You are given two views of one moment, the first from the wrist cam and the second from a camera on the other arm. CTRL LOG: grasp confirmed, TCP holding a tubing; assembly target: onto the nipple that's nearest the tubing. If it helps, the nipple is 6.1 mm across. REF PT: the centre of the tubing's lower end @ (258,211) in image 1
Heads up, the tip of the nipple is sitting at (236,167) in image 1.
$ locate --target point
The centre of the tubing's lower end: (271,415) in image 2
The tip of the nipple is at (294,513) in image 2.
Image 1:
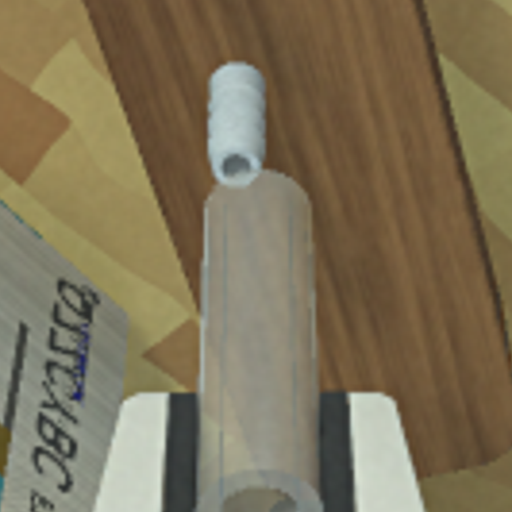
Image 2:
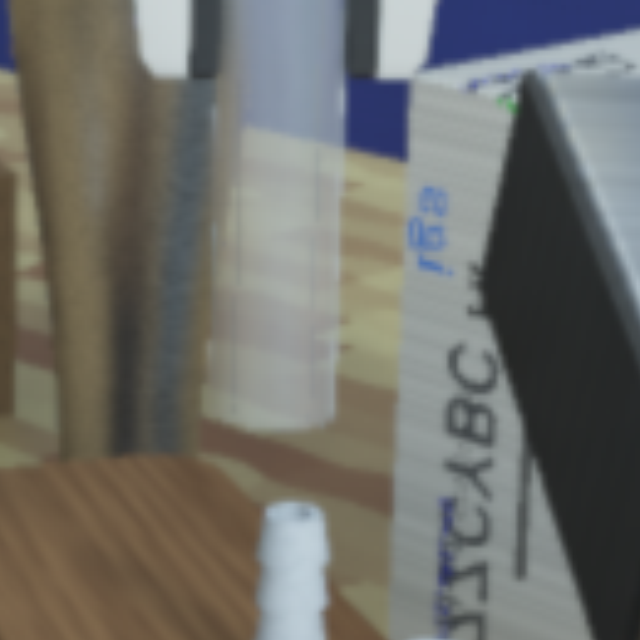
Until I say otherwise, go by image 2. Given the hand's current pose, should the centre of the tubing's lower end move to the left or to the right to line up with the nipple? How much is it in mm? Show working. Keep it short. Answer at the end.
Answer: Leading end at (271,415), nipple at (294,513)
Gap along the axis ≈ 8.8 mm
Pushed straight on, it lands at (268,515)
Its miss has a component of 25.4 px to the left
Scale that way ≈ 11.92 px/mm
Offset = 25.4 / 11.92 = 2.1 mm
=> Right, 2.1 mm
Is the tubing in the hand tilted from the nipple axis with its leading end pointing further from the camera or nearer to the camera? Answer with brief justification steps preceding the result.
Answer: If it were straight, the tubing would be seen about 71° from end-on
It's seen about 74° from end-on
Its back end leans 74 - 71 = 3° further from the camera, so its leading end points nearer to the camera
=> Nearer
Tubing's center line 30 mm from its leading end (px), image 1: (258,421)
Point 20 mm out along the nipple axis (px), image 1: (234,281)
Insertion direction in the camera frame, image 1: [-0.02, -0.56, 0.83]
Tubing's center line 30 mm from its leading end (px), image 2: (280,58)
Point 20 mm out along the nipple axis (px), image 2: (301,285)
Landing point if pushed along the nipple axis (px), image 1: (257,163)
